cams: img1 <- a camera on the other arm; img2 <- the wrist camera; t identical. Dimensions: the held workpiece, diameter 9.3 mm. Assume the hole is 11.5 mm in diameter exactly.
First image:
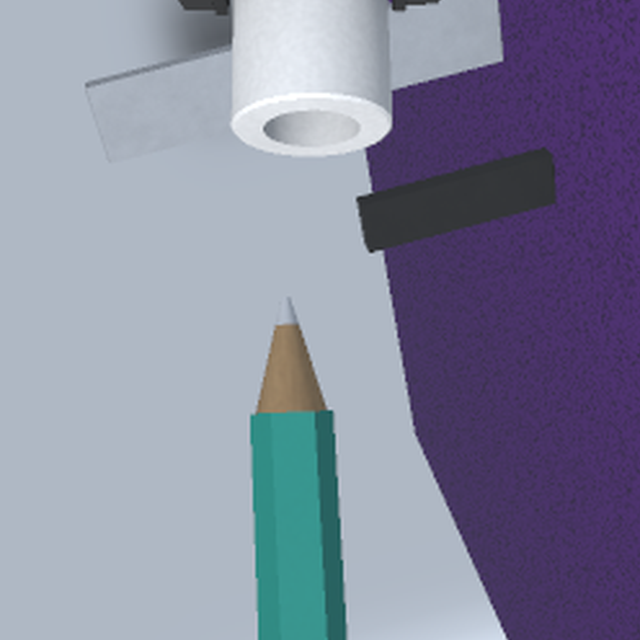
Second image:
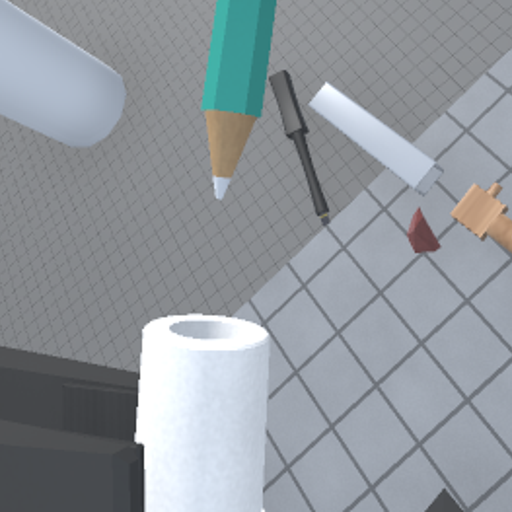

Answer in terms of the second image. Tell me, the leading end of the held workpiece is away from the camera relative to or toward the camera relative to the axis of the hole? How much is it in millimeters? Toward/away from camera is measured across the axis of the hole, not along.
4.1 mm toward
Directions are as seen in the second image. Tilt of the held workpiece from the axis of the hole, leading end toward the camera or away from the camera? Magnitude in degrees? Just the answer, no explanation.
0°
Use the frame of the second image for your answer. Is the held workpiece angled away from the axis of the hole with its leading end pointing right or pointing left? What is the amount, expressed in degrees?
5° left
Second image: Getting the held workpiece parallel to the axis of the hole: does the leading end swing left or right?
Right
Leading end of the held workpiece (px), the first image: (285, 297)
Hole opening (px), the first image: (311, 129)
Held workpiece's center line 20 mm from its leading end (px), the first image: (294, 480)
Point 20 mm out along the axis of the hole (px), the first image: (313, 296)
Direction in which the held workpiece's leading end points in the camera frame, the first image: [-0.04, -0.97, 0.25]
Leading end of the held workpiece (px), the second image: (219, 198)
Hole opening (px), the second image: (206, 329)
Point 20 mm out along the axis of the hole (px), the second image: (214, 193)
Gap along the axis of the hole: 19.5 mm
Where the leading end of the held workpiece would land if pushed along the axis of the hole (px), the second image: (210, 336)
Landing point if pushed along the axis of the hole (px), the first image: (285, 138)
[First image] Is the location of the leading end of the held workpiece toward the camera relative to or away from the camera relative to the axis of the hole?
Away
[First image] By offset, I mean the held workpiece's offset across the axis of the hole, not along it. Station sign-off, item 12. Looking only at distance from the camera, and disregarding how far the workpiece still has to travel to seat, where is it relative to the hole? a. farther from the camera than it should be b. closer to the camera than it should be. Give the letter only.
a
